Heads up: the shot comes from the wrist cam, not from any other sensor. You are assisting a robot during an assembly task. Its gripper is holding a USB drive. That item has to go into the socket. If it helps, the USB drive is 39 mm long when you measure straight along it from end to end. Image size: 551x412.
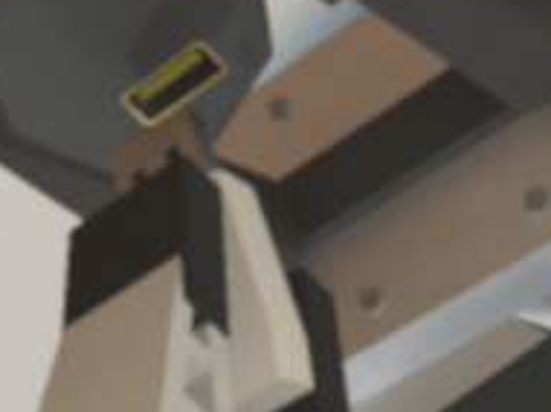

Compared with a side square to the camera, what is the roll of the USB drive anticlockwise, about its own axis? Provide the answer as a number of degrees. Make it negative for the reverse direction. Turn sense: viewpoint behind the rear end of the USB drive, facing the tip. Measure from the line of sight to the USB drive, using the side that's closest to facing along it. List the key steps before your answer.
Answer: Across its tip, its midline runs from [118, 160] to [193, 108]
Square to the camera, that would run from [108, 150] to [202, 120]
So it's rolled about 28° anticlockwise
Answer: +28
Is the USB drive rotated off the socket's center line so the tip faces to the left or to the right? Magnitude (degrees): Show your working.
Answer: Tip at [155, 135]
30 mm back along its center line: [221, 342]
If it were straight, that would be at [158, 297]
The difference has a component of 62.1 px to the right
At about 9.22 px/mm, that's 62.1 / 9.22 = 6.7 mm
Its rear end leans asin(6.7 / 30) = 13° that way, so its tip points to the left
Answer: left, 13 degrees
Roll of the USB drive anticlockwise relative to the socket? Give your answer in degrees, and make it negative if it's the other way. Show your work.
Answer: Across its tip, its midline runs from [118, 160] to [193, 108]
Matched to the socket, that would run from [118, 160] to [193, 108]
So it's rolled about 0°
Answer: 0
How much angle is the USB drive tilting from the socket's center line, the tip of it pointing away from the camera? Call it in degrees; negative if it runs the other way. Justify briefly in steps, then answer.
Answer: Tip at [155, 135]
30 mm back along its center line: [221, 342]
If it were straight, that would be at [158, 297]
The difference has a component of 59.0 px further from the camera
At about 6.82 px/mm, that's 59.0 / 6.82 = 8.7 mm
Its rear end leans asin(8.7 / 30) = 17° that way, so its tip points nearer to the camera
Answer: -17
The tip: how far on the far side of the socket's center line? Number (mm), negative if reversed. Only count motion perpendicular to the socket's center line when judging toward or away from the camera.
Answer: +2.5
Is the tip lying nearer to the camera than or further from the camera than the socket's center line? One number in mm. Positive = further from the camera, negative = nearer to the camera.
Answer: +2.5
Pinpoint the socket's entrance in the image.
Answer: [173, 84]
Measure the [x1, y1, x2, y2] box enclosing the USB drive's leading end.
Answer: [107, 101, 204, 167]
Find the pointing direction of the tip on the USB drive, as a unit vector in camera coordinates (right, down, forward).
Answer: [-0.23, -0.80, 0.55]
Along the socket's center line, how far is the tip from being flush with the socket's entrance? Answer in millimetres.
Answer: 7.4 mm
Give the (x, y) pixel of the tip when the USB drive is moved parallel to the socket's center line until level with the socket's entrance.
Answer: [154, 101]
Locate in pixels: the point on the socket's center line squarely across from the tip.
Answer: [175, 117]
